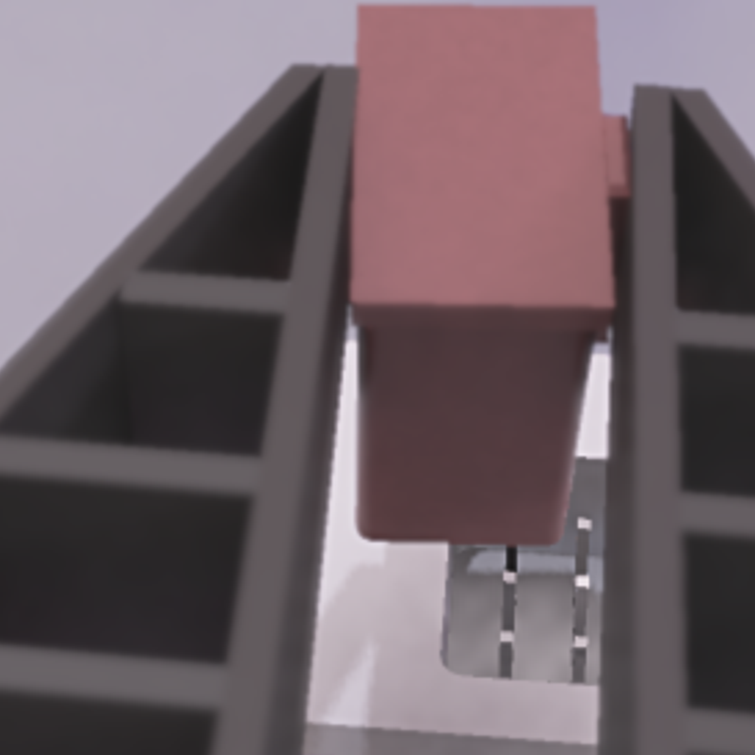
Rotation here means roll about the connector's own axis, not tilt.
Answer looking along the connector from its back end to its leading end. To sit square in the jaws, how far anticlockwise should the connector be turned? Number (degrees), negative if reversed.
-4
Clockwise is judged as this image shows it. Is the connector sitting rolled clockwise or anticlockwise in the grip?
anticlockwise
